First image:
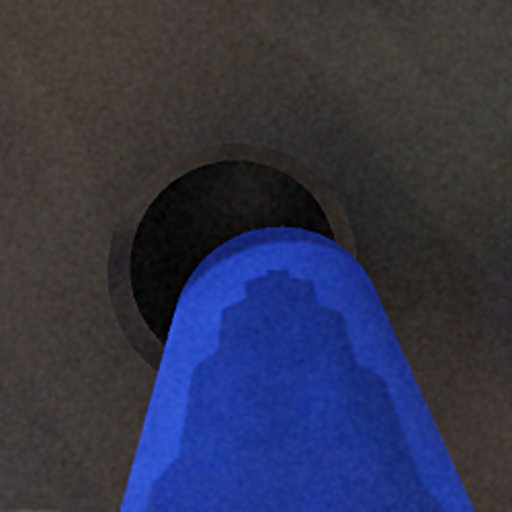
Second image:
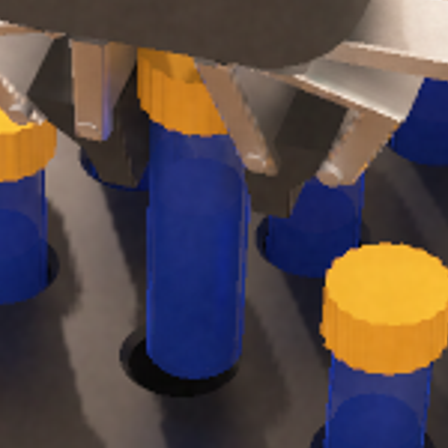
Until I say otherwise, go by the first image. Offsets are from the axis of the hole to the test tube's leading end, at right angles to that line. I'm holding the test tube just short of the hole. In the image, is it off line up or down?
down
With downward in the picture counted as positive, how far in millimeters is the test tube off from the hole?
+4.5 mm
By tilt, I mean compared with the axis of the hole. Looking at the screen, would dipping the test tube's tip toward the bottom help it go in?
Yes
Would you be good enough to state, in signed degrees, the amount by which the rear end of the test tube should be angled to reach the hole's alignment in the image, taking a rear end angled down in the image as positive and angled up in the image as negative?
-4°
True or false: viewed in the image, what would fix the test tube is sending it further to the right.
False
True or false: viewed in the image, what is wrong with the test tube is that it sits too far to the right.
True
